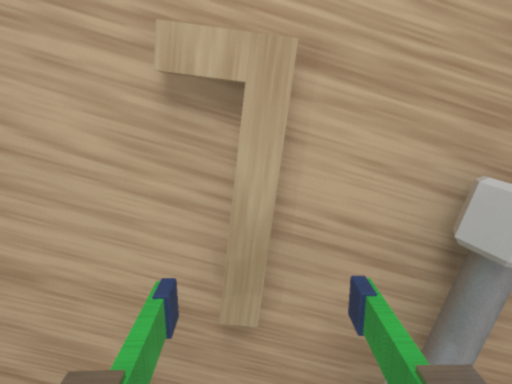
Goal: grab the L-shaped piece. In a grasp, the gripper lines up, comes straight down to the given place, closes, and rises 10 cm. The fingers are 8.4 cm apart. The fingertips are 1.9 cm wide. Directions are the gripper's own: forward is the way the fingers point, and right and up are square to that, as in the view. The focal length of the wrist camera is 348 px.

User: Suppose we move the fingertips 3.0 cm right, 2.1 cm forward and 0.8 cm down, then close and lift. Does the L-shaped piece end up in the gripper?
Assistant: No
